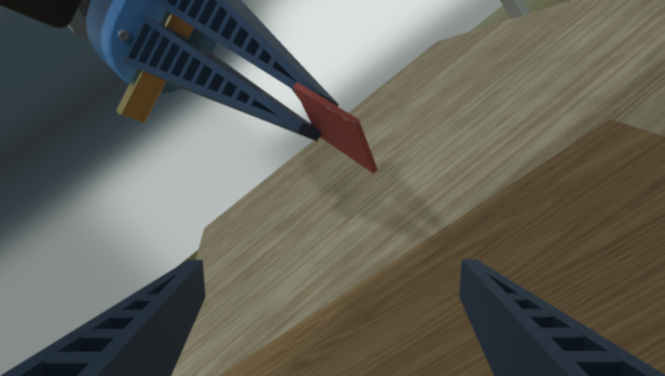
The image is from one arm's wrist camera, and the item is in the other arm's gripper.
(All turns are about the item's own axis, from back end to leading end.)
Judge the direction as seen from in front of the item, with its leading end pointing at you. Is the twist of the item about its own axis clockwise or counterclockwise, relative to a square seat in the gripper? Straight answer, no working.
clockwise
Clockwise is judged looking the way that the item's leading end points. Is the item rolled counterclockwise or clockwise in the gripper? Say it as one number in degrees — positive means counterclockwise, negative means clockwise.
27
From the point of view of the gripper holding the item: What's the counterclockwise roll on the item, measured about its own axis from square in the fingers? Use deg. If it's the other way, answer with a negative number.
27
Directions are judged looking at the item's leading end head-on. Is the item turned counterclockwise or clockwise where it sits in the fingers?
clockwise
